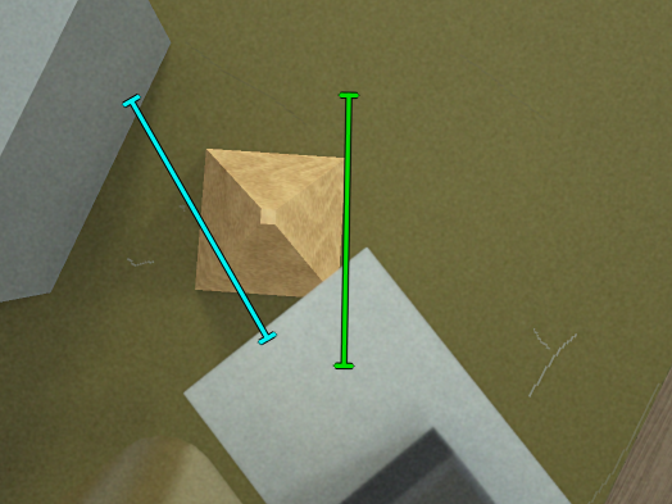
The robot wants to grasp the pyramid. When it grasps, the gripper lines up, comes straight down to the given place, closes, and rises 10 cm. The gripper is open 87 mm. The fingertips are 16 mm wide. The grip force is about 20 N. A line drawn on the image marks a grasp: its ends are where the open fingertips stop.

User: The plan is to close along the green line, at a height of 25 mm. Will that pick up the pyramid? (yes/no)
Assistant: no
